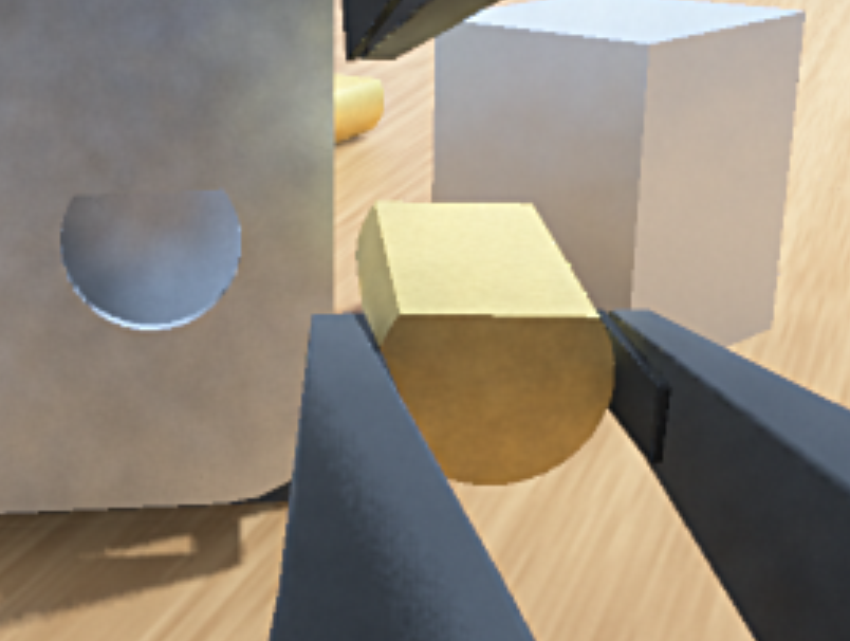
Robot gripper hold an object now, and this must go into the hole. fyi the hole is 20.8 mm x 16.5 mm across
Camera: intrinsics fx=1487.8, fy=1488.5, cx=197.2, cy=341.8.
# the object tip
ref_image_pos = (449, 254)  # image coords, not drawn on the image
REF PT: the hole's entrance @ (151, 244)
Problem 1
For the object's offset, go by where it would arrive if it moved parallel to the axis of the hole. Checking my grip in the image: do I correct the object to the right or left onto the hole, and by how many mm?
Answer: Left, 30.8 mm
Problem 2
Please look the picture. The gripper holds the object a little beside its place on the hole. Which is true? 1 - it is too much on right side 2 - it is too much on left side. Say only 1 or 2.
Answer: 1
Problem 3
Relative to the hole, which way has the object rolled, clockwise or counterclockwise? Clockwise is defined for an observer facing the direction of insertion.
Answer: clockwise
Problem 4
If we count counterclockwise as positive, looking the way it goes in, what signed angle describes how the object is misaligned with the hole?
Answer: -1.9°
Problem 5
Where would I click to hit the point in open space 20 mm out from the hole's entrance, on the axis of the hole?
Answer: (151, 300)
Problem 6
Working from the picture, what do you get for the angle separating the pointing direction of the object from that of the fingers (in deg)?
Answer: 5.0 degrees
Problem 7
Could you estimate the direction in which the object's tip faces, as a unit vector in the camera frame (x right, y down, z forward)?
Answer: [0.05, -0.35, 0.94]
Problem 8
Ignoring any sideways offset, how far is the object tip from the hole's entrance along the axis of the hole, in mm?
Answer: 12.5 mm
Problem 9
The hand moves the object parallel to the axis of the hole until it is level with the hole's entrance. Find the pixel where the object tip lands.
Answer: (428, 223)
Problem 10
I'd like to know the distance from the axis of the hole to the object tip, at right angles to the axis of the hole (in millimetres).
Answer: 31.9 mm
